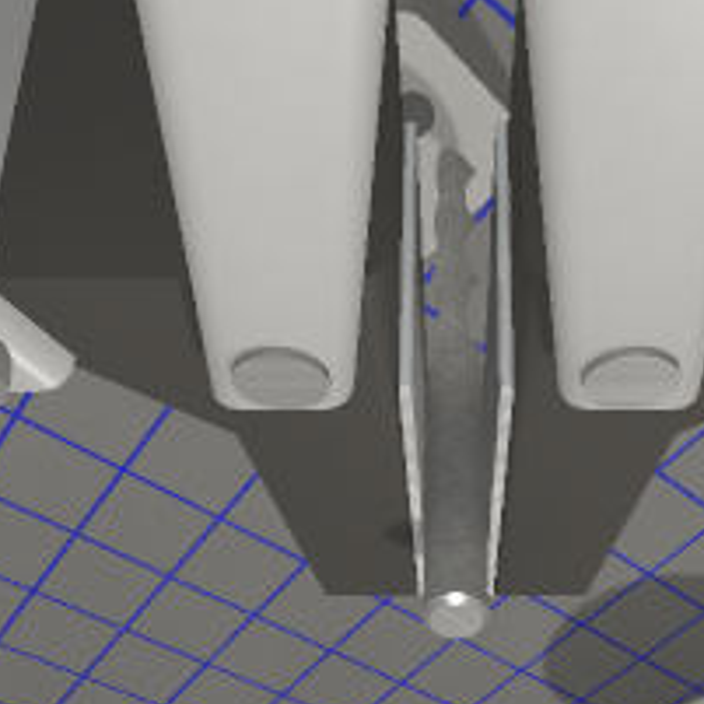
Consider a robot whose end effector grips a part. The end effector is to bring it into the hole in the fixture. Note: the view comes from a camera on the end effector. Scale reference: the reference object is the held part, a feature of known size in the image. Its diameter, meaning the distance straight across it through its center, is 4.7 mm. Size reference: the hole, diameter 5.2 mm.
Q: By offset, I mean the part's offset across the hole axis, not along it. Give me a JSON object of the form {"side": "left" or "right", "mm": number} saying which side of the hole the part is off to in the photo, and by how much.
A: {"side": "right", "mm": 4.4}

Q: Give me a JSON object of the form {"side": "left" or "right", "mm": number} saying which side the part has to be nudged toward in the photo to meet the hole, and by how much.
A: {"side": "left", "mm": 4.4}

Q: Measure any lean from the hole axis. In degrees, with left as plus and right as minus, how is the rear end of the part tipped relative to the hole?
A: +4°

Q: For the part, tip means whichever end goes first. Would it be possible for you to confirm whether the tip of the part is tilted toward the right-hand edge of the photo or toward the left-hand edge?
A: It is tilted toward the right-hand edge.

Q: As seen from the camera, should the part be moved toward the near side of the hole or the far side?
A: near
